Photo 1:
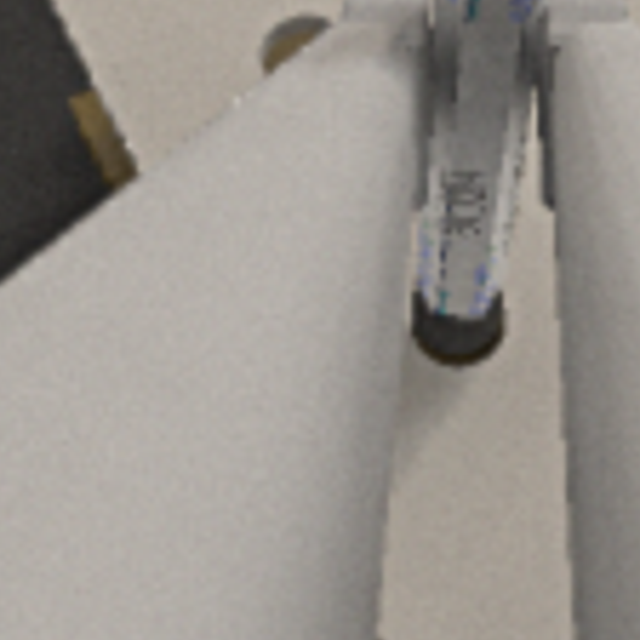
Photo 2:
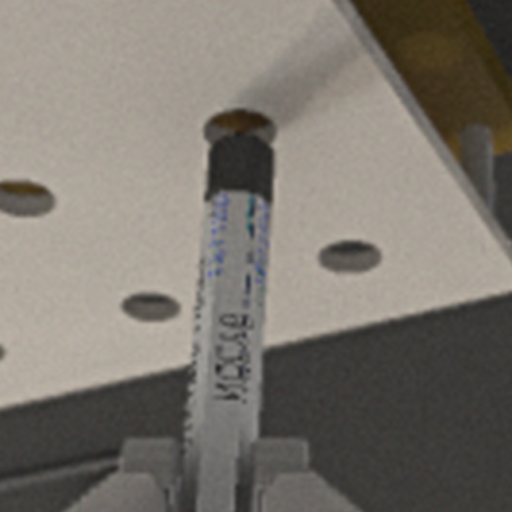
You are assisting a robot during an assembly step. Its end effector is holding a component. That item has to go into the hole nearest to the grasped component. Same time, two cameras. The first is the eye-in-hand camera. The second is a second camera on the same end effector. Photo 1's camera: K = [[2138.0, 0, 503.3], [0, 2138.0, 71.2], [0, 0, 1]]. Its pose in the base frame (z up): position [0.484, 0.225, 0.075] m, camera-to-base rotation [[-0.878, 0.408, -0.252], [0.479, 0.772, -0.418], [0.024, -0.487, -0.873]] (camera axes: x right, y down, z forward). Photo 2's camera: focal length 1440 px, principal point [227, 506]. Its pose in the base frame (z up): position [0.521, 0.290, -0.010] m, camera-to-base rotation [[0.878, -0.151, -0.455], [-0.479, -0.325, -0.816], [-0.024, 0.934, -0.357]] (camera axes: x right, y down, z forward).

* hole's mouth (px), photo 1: [458, 322]
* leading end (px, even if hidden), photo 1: [454, 318]
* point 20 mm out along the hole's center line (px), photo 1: [459, 236]
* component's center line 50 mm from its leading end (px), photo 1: [486, 45]
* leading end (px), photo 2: [242, 147]
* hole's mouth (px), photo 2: [240, 132]
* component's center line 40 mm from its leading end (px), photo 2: [220, 443]
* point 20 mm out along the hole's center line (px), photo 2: [236, 270]
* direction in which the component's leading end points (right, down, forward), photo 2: [0.07, -0.95, 0.32]
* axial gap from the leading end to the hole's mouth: 2.8 mm
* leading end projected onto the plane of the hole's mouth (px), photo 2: [243, 128]
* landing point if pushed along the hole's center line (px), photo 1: [454, 330]
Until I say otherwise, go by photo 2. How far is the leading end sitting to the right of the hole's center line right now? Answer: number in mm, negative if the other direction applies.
0.4
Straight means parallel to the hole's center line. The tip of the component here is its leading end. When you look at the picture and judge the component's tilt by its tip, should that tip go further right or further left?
The tip should go further left.
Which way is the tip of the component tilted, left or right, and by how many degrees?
Right, 3 degrees
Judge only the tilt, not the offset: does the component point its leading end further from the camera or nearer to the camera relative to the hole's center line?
nearer
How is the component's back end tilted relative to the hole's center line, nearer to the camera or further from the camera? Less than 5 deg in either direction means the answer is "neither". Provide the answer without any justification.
neither
